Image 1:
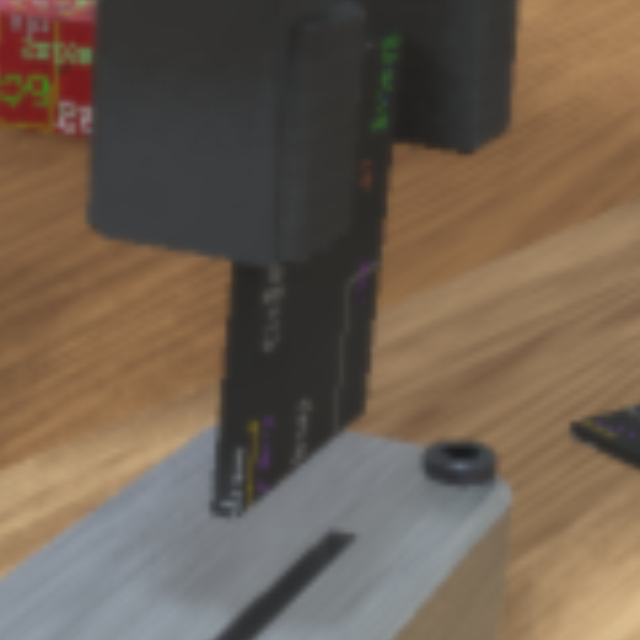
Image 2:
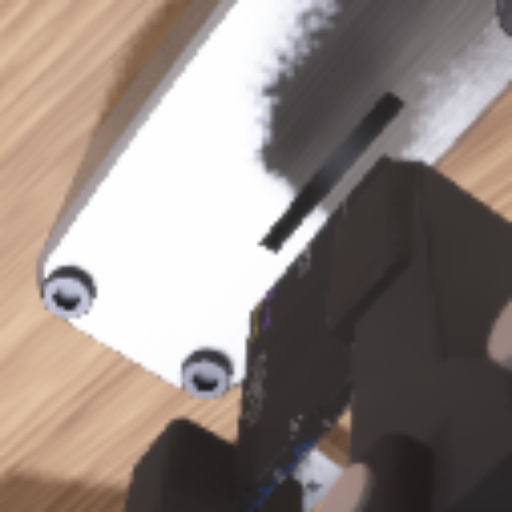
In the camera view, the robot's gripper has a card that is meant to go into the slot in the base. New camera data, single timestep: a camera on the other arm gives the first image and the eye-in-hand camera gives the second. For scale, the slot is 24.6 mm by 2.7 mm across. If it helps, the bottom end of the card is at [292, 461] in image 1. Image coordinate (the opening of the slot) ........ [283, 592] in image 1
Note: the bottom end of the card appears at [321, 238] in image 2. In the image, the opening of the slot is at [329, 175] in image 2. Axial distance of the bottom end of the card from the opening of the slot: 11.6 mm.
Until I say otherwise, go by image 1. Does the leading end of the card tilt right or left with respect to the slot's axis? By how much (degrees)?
Left, 2°
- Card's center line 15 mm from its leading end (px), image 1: [310, 275]
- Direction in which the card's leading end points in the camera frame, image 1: [-0.12, 0.96, 0.23]
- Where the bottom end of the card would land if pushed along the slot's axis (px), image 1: [284, 601]
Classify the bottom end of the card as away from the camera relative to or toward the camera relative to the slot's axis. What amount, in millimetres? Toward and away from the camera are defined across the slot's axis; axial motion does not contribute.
Toward, 1.5 mm
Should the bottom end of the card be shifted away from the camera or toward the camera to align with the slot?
Away
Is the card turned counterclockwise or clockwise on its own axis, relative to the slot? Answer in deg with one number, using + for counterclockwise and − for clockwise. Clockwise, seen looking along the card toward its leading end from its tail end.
0
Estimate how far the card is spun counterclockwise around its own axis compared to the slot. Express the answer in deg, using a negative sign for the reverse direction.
0
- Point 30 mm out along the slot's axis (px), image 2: [314, 324]
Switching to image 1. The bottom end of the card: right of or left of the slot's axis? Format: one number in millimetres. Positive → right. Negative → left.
+0.1
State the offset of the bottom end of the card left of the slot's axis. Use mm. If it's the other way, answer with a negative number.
-0.1
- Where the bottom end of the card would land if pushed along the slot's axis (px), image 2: [327, 187]
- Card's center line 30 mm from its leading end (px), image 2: [316, 415]
